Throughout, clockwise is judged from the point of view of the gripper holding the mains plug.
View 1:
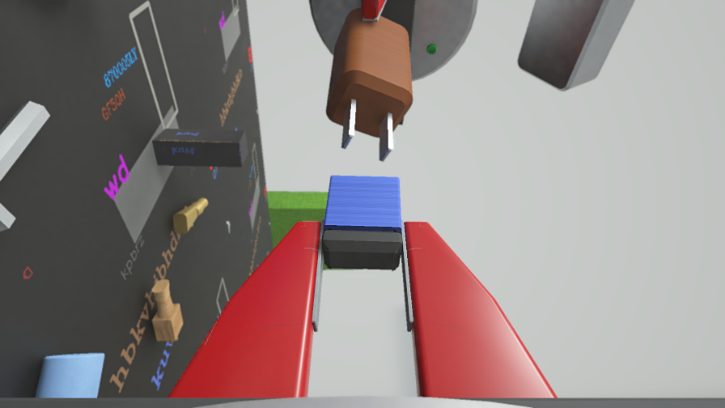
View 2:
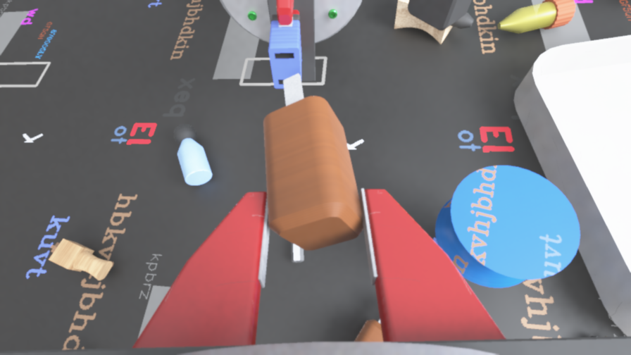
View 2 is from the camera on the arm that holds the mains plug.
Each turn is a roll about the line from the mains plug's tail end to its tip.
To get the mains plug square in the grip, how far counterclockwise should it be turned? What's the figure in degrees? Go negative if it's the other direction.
-24

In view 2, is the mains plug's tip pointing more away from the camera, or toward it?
Away
